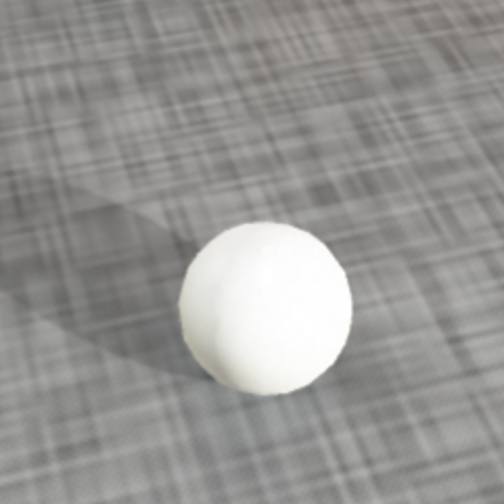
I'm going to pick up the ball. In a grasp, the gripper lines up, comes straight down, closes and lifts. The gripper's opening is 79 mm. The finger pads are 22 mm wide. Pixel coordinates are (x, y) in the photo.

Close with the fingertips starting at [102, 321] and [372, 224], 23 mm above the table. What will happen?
It's held firmly, and lifts cleanly.
